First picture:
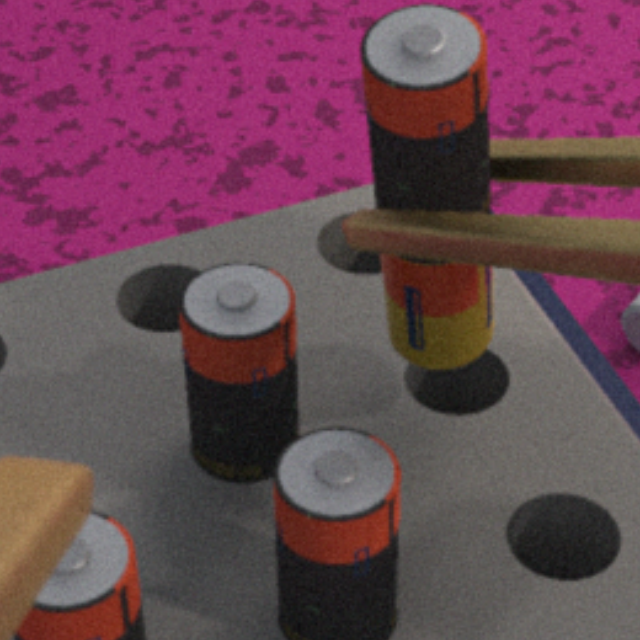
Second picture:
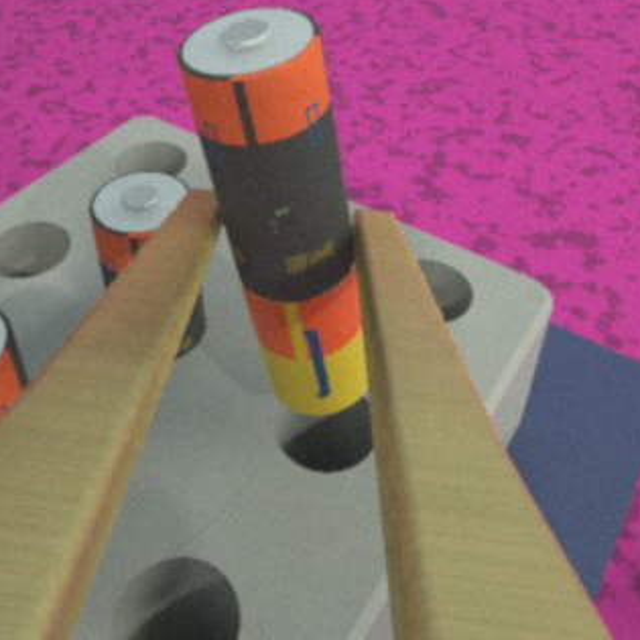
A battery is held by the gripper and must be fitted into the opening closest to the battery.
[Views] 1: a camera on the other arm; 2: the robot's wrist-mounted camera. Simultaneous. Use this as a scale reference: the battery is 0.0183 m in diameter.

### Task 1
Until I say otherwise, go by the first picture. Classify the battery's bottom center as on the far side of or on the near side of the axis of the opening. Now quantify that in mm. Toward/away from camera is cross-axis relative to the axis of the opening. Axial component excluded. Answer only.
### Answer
0 mm

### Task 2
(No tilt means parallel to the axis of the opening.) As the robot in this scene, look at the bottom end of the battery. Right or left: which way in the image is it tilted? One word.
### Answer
right

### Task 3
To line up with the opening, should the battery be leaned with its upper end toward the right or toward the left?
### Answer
Its upper end should be leaned toward the right.

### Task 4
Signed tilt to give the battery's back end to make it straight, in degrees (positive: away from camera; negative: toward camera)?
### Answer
+8°

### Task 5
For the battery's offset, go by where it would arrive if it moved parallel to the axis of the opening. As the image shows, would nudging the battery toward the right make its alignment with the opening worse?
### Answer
No

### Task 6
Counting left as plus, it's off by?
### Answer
3 mm
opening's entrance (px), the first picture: (456, 377)
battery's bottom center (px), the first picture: (441, 328)
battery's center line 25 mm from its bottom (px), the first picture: (435, 231)
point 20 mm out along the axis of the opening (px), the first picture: (462, 293)
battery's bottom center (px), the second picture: (321, 370)
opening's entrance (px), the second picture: (326, 424)
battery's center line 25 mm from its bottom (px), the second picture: (298, 268)
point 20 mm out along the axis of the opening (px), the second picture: (328, 350)
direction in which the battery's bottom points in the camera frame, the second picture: [0.16, 0.80, 0.58]
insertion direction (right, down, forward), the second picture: [0.00, 0.81, 0.59]
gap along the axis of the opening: 11 mm
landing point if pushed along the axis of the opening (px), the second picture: (319, 409)
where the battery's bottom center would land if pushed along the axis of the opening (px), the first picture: (438, 374)

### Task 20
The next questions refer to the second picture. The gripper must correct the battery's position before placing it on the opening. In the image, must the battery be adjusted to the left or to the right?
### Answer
To the right

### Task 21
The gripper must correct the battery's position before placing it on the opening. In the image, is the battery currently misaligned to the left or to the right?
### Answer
To the left
